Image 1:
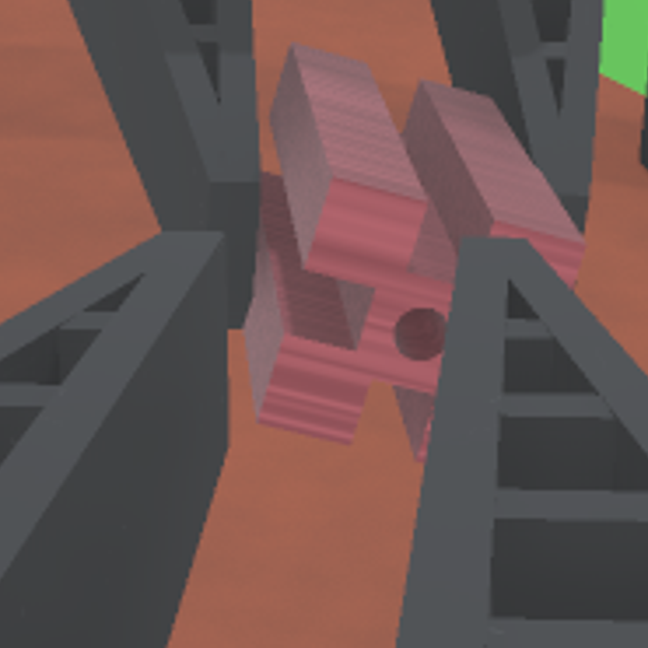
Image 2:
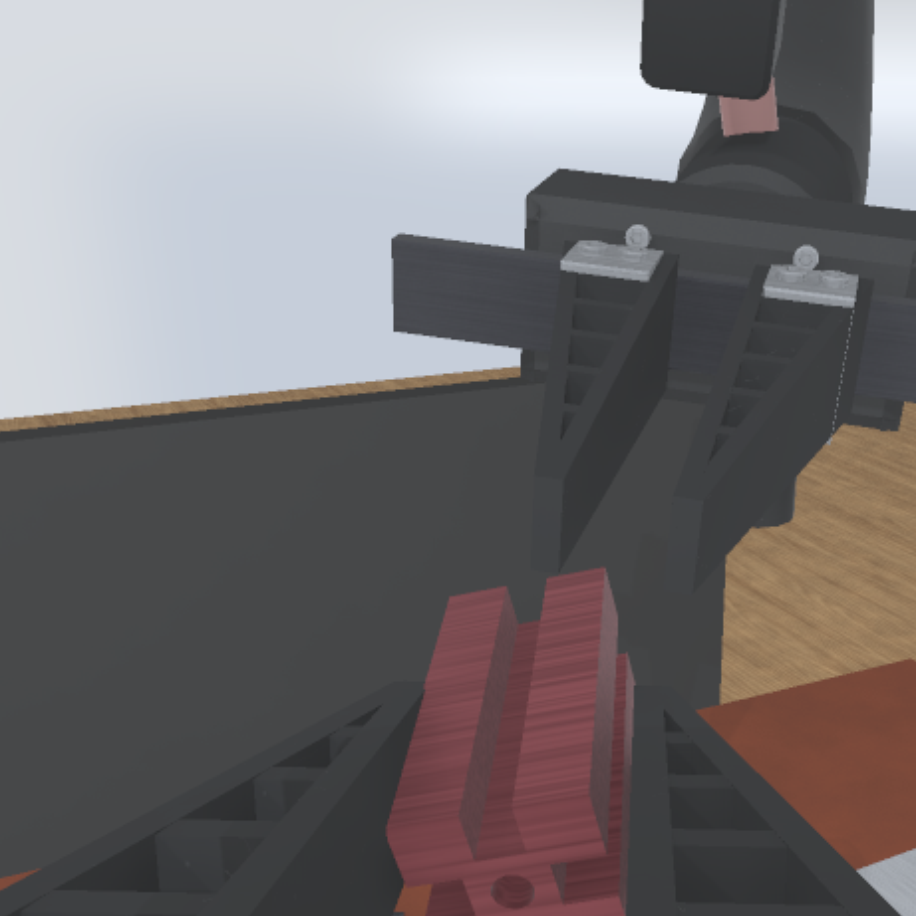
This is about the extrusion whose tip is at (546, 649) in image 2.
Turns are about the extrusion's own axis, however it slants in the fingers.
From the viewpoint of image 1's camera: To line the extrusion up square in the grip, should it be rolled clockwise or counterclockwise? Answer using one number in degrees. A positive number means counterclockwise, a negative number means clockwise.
13
